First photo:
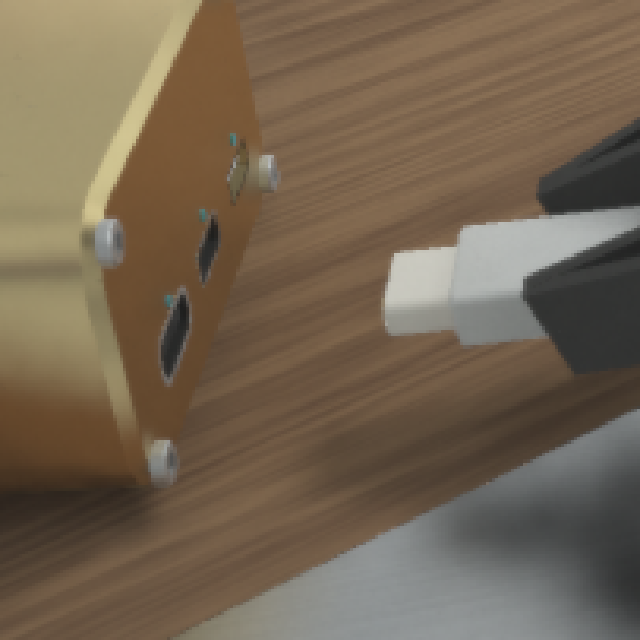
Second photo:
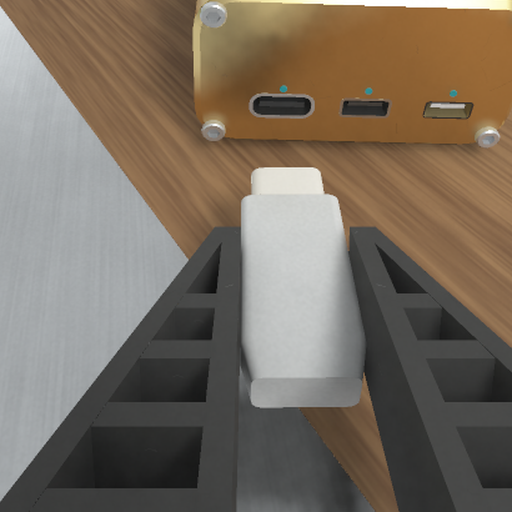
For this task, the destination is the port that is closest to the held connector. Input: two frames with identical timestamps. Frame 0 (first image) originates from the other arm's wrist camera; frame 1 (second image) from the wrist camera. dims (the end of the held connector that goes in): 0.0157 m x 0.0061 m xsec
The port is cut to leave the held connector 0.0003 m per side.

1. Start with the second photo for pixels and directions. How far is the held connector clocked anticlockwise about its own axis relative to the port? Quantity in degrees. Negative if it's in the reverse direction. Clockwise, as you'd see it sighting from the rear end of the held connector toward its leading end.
2
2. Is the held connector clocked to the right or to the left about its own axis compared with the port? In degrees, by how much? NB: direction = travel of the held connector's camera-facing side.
2 degrees left
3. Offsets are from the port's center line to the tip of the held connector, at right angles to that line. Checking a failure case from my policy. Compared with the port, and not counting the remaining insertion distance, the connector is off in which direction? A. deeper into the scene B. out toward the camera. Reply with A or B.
B
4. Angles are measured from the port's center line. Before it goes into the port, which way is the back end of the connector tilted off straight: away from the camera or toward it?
The back end is tilted 4° toward the camera.
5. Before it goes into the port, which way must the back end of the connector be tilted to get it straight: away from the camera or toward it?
The back end must be tilted 4° away from the camera.
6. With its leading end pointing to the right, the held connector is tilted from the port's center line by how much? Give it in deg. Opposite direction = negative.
-1
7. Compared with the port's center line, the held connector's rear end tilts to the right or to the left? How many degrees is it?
1 degree right
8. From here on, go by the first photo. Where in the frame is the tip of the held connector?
(392, 294)
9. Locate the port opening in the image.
(175, 335)
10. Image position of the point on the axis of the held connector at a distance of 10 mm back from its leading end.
(459, 286)
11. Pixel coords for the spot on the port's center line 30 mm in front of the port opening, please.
(380, 323)
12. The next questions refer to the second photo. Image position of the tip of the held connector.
(285, 177)
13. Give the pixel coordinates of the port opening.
(281, 106)
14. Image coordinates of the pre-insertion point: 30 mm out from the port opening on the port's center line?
(288, 186)
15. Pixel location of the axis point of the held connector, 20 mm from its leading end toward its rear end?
(292, 246)
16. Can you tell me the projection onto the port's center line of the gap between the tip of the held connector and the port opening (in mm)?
33
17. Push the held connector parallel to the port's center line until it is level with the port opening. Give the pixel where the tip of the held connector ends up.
(279, 88)
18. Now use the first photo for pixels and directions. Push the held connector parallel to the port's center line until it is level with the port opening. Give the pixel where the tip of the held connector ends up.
(165, 306)
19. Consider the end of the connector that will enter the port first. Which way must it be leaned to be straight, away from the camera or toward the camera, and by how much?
Toward the camera, 2°
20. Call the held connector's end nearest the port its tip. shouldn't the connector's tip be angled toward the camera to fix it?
yes
